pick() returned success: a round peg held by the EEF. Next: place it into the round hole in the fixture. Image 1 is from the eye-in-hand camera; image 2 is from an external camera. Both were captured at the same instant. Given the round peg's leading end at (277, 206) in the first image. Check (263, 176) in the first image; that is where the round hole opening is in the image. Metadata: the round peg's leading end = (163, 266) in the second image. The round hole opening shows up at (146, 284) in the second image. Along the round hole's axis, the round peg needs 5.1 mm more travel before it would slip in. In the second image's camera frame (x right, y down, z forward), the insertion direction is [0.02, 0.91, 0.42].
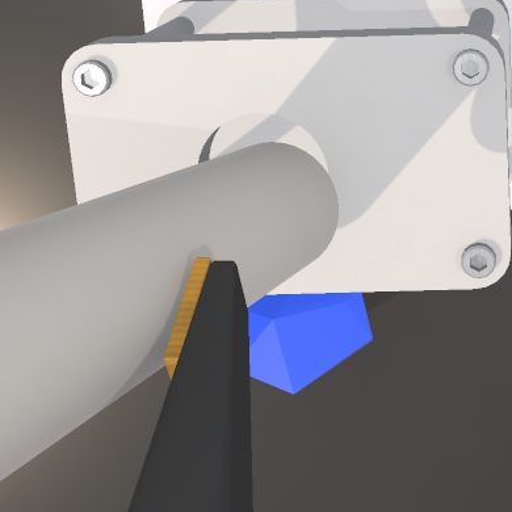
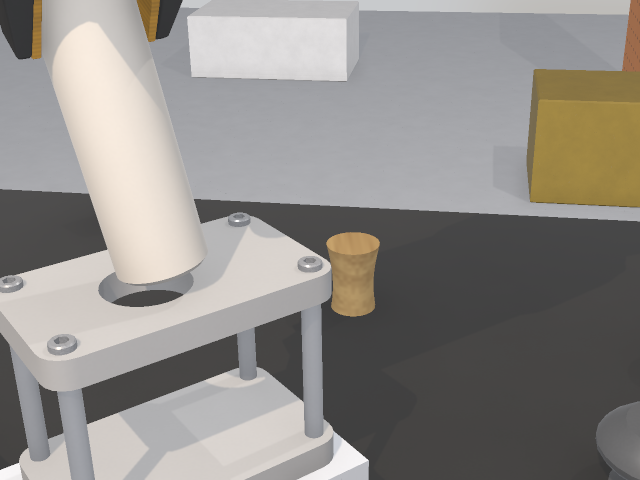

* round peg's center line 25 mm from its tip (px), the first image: (213, 238)
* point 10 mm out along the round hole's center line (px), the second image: (142, 245)
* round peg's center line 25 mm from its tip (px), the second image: (132, 165)
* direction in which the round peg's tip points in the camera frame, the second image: [0.21, 0.90, 0.38]
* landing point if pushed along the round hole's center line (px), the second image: (165, 285)
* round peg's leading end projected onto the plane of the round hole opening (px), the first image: (284, 196)
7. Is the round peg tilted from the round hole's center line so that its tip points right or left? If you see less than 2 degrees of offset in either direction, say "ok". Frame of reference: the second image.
right
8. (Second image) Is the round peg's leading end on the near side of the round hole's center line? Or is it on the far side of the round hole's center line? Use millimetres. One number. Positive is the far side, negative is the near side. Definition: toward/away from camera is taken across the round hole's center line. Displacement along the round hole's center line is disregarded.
-2.0
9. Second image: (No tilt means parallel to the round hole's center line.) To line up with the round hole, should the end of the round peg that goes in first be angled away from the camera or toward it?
away
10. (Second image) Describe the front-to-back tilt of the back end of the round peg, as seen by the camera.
Leaning away from the camera
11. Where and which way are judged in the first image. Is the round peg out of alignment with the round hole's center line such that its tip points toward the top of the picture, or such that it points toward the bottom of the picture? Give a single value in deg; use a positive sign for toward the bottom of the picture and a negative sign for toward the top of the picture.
7.8
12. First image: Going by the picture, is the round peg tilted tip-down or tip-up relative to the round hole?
tip-down
